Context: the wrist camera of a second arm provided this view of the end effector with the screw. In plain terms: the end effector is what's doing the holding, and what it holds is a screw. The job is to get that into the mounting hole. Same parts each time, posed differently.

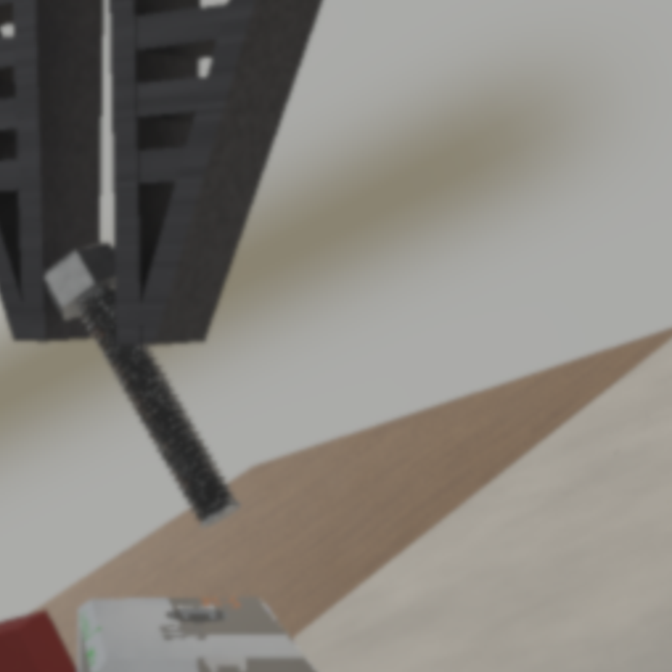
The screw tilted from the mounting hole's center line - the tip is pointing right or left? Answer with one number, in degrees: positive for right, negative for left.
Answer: 30
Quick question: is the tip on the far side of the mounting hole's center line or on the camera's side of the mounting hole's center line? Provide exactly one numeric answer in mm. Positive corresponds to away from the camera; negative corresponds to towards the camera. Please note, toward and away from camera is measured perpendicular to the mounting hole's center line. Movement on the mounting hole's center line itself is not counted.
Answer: 9
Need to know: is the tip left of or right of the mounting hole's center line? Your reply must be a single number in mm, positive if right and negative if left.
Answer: 2
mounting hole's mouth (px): x=196, y=615
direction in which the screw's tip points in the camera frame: [0.46, 0.86, -0.23]

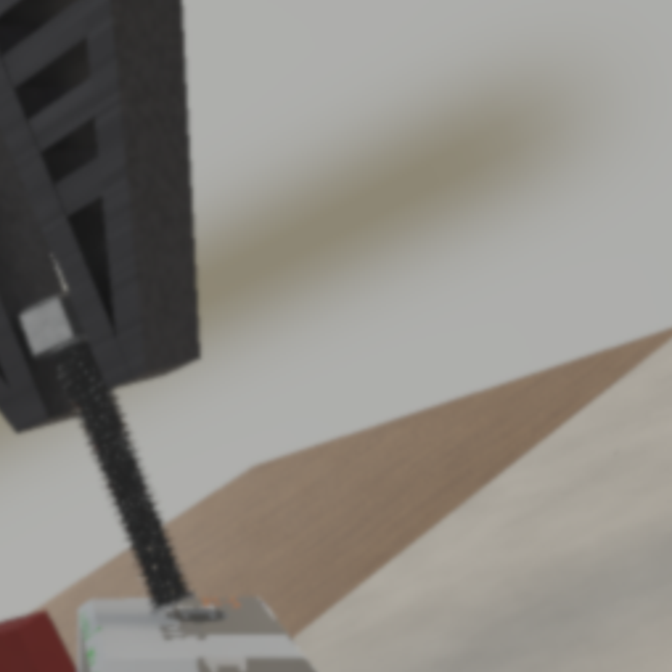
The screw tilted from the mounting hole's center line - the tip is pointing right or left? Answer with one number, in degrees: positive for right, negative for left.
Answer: 21
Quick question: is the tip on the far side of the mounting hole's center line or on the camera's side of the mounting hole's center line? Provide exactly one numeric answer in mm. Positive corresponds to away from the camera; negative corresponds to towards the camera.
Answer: -2
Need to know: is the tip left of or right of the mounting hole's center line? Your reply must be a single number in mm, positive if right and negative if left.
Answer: -2
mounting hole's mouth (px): x=196, y=615
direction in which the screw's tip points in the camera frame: [0.36, 0.93, -0.07]

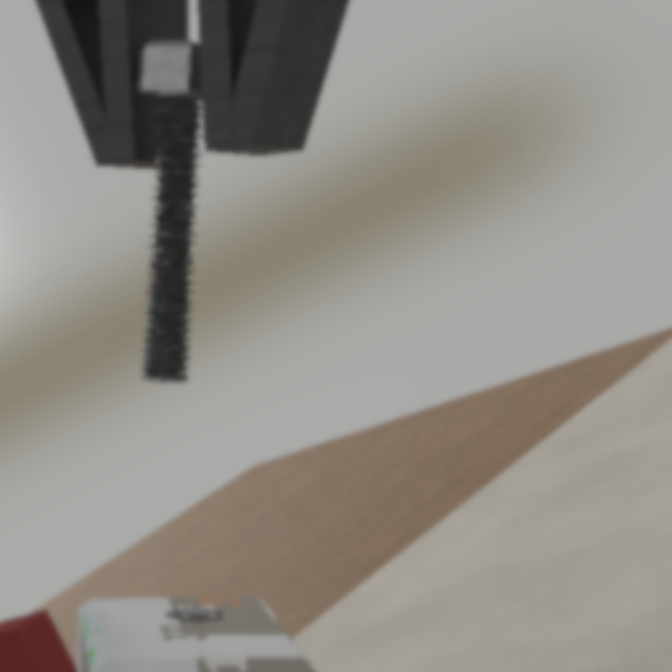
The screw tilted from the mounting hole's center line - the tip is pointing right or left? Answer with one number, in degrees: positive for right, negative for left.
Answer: -3
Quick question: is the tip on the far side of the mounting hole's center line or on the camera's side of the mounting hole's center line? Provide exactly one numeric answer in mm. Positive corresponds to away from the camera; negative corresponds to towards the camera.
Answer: 2
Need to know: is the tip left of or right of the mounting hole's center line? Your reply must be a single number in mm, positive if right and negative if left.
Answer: -3
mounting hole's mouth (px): x=196, y=615
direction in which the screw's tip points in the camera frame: [-0.04, 0.98, 0.18]

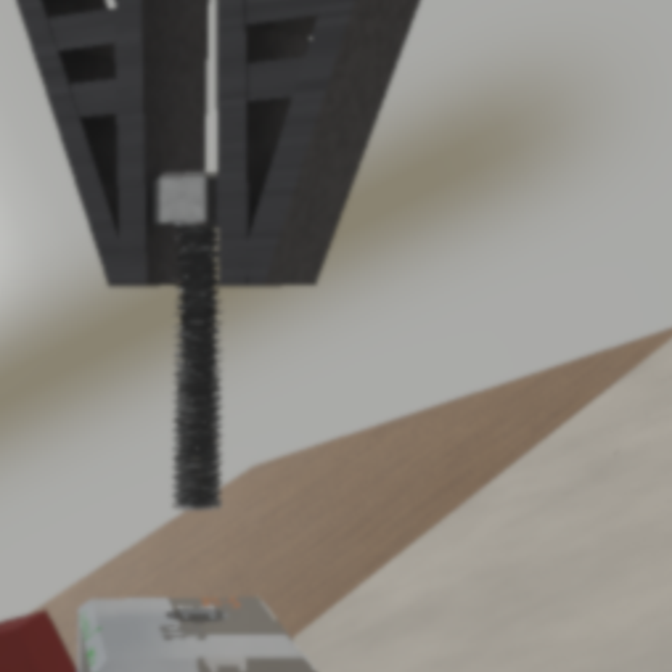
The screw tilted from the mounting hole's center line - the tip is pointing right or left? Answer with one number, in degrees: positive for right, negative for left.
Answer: 0
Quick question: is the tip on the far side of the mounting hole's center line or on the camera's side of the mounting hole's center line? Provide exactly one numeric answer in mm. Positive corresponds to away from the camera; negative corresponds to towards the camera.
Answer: 0
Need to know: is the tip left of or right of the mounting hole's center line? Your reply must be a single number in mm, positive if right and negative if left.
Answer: 0
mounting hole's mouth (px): x=196, y=615
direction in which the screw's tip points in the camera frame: [0.01, 0.99, 0.13]

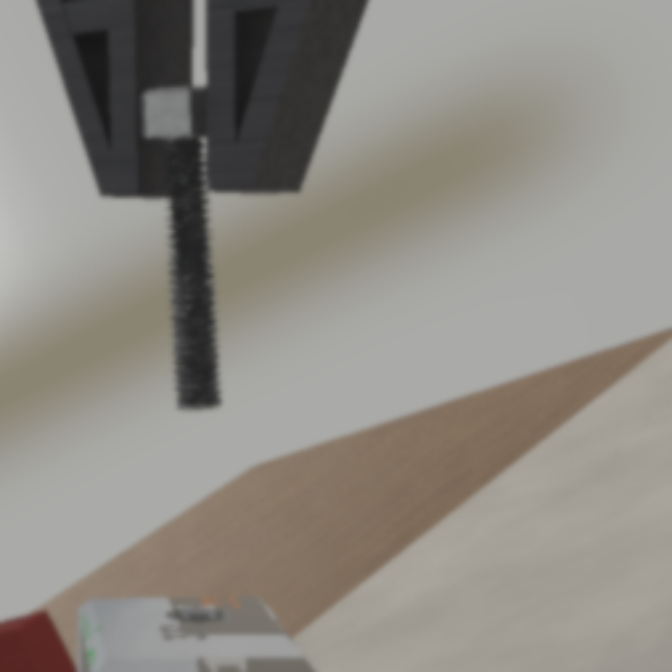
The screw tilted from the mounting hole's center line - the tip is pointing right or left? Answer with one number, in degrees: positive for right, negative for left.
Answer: 3
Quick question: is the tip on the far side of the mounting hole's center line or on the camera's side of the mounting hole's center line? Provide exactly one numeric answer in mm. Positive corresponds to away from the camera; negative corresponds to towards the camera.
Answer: 9
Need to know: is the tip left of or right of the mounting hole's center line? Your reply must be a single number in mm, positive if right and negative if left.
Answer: 0
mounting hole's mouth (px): x=196, y=615
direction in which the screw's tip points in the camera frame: [0.08, 0.98, 0.20]

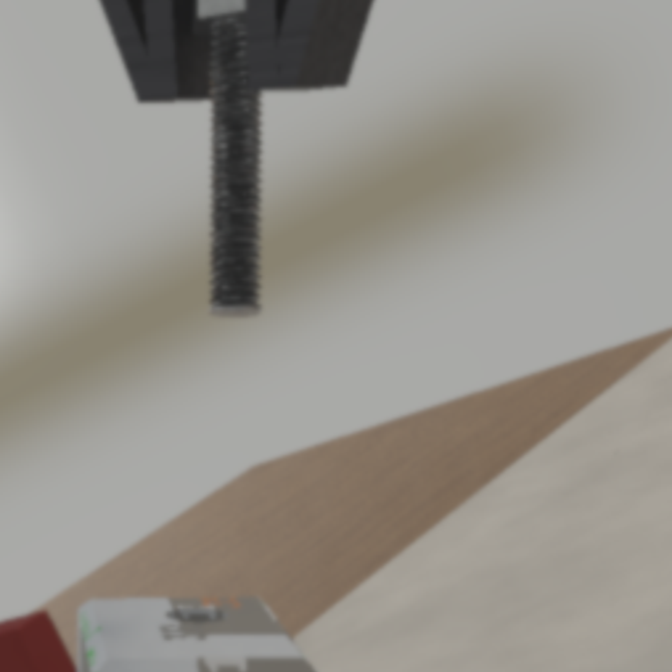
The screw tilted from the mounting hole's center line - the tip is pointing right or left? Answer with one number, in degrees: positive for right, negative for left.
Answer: 0
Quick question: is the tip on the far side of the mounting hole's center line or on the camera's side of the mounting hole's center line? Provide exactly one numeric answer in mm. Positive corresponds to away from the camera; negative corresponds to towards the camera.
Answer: -2
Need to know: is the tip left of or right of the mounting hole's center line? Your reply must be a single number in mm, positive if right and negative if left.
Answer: 3
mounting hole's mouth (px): x=196, y=615
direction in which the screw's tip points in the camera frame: [-0.01, 1.00, -0.05]

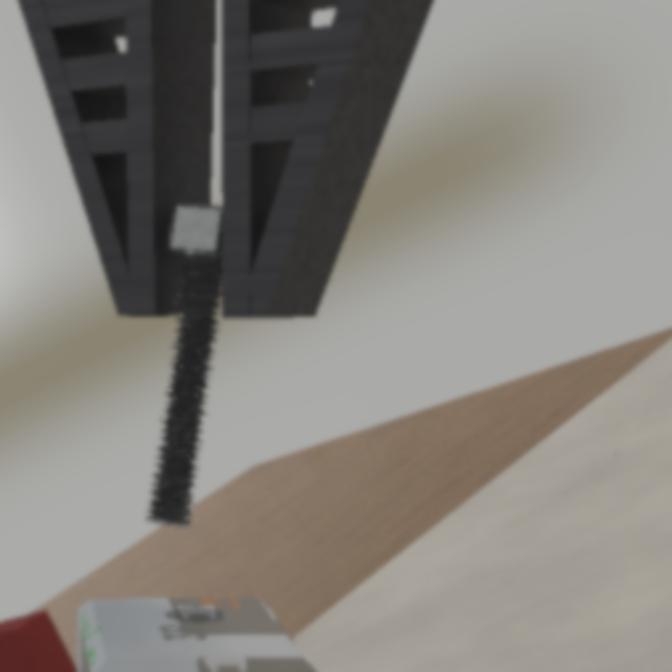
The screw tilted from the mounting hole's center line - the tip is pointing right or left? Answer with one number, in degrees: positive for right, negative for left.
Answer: -8
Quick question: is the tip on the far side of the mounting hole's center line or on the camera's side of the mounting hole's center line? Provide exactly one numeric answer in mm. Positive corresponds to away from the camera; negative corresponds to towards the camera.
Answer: 5
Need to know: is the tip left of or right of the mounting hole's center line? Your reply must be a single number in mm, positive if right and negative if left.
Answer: -3
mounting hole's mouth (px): x=196, y=615
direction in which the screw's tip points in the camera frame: [-0.14, 0.99, 0.06]

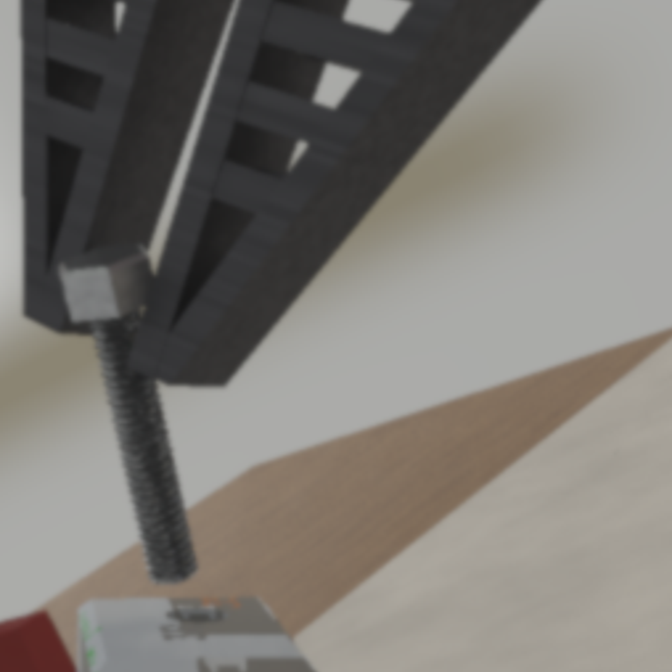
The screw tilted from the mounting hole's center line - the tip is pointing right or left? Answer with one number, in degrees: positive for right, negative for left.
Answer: 11
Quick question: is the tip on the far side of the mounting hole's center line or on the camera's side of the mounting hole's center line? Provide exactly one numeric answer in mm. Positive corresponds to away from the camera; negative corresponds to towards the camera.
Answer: -3
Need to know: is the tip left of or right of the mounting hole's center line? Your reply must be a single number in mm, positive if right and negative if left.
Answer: -2
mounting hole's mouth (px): x=196, y=615
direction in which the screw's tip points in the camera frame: [0.24, 0.91, 0.35]
